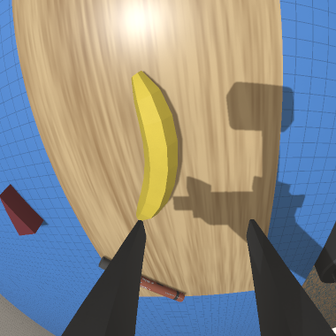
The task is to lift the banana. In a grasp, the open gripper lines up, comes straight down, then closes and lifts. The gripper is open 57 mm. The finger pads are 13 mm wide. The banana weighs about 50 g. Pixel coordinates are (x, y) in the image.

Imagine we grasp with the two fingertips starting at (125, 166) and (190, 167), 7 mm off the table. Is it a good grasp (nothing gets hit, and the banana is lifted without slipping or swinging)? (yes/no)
yes
